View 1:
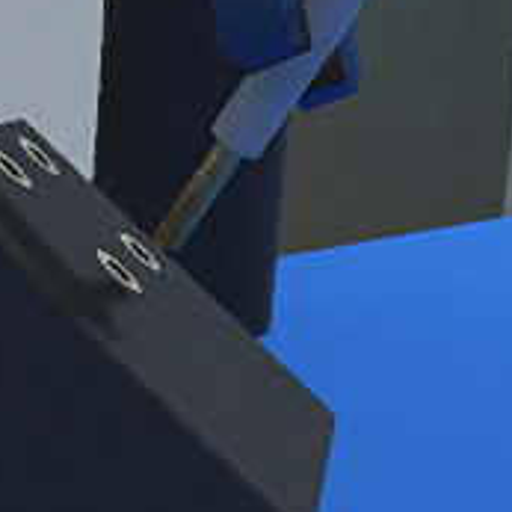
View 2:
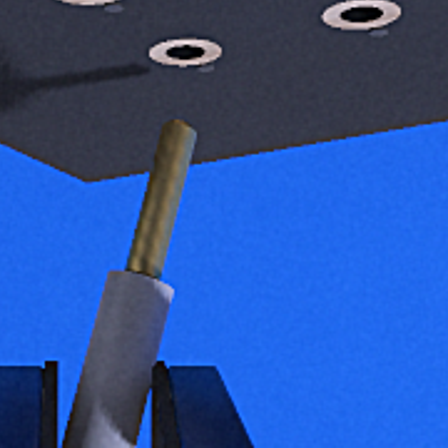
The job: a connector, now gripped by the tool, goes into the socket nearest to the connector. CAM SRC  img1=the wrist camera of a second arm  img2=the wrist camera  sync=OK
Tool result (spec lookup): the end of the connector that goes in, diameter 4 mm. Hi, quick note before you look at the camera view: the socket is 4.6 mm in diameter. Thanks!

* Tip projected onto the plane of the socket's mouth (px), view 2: (178, 61)
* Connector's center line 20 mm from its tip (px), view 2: (135, 300)
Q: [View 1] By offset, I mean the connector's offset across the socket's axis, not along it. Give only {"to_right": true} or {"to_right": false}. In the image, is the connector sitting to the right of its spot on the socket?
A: {"to_right": true}
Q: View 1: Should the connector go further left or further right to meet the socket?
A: left
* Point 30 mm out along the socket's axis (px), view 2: (196, 327)
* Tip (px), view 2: (180, 124)
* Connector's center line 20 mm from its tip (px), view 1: (243, 129)
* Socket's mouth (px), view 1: (118, 271)
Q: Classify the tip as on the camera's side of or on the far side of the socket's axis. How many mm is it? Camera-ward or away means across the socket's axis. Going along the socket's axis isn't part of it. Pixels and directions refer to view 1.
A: 2.0 mm to the camera's side
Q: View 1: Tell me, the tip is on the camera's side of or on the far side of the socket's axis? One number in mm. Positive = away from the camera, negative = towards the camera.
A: -2.0
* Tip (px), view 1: (164, 244)
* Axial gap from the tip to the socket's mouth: 7.6 mm
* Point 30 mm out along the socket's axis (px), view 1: (269, 113)
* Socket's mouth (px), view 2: (185, 52)
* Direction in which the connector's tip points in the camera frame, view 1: [-0.46, 0.73, 0.51]
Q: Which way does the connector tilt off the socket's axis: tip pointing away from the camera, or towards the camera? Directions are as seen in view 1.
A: Away
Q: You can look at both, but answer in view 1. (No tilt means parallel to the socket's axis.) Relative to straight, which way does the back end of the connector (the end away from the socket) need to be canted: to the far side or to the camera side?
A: Far side
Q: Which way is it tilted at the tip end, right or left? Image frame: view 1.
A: right
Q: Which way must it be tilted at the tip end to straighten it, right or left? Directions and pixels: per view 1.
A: left
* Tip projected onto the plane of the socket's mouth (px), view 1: (127, 283)
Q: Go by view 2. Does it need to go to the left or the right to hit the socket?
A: right
